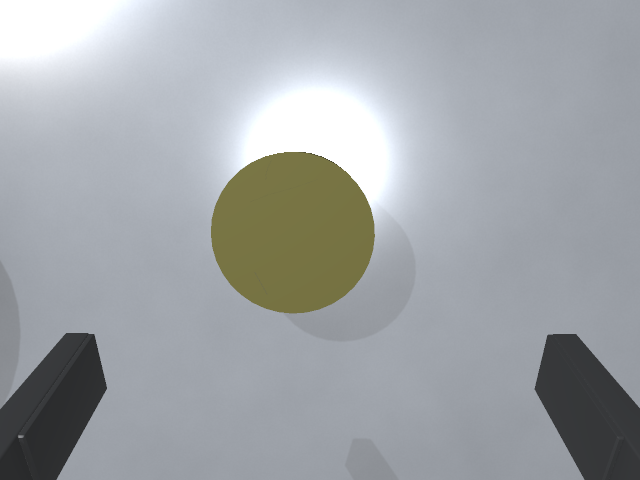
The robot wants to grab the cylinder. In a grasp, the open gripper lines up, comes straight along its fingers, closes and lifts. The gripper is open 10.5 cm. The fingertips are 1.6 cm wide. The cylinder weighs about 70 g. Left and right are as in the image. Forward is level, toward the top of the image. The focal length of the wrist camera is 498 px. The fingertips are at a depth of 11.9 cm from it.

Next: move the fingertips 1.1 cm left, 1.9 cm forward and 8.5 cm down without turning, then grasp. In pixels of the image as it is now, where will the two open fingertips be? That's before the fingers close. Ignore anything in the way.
[162, 227] and [425, 228]

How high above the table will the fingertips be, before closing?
1.2 cm

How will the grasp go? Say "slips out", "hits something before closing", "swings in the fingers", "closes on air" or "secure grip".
secure grip

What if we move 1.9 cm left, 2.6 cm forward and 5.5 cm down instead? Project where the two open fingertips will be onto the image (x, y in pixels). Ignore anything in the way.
[109, 219] and [420, 220]

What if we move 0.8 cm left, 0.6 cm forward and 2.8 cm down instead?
[113, 300] and [472, 300]
